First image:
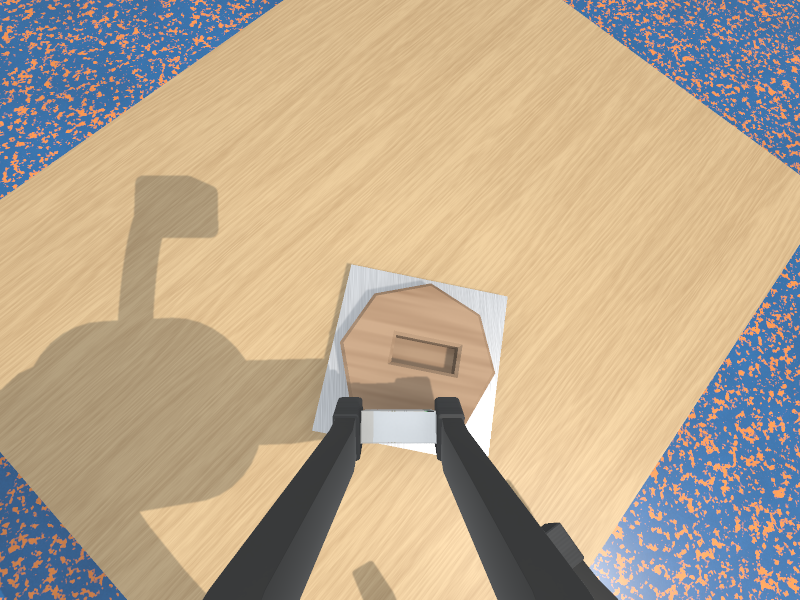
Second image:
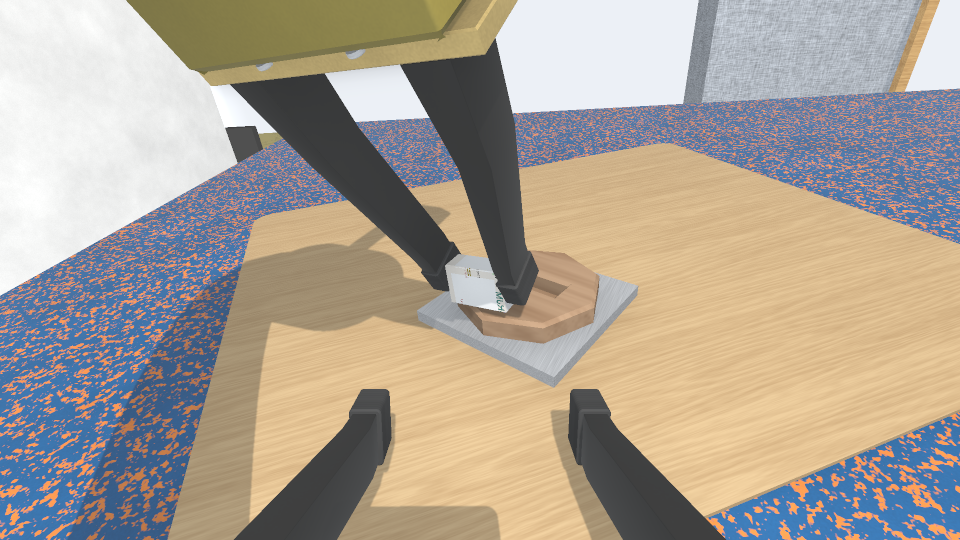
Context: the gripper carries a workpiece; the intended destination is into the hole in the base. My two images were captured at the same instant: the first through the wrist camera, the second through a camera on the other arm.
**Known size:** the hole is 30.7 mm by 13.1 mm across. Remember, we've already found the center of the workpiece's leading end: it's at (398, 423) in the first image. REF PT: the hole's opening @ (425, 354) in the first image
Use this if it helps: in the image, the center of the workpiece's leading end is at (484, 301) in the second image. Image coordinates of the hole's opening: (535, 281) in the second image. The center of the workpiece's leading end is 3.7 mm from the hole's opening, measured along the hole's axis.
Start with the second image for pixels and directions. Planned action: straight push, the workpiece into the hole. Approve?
No. Swing the workpiece's back end 3.2 degrees to the right and 2.6 degrees nearer to the camera, pivoting on its leading end. Turn it 10.9 degrees clockwise, as seen from its back end. Move the workpiece 26 mm to the right and 22 mm further from the camera. Then push it straight in.
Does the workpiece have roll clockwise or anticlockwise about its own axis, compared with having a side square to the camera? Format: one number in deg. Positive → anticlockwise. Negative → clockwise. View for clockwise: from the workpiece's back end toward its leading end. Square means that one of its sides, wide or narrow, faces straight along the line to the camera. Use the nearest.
-33.4
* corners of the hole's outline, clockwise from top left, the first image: (396, 334), (459, 347), (454, 374), (391, 361)
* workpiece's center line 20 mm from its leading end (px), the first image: (398, 426)
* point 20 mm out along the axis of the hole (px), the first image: (432, 349)
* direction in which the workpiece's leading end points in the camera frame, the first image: [0.00, 0.26, 0.97]
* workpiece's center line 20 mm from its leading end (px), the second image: (478, 264)
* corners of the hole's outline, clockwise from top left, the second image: (504, 278), (518, 267), (567, 284), (554, 296)
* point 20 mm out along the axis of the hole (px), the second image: (535, 247)
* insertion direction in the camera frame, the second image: [0.08, 0.85, 0.52]
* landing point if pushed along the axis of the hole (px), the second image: (484, 307)
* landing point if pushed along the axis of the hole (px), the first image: (398, 423)
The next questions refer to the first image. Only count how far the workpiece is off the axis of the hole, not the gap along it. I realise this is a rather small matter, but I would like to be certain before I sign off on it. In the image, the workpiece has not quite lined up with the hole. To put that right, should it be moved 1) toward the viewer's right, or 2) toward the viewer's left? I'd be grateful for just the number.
1
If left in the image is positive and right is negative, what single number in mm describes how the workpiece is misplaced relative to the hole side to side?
+13 mm
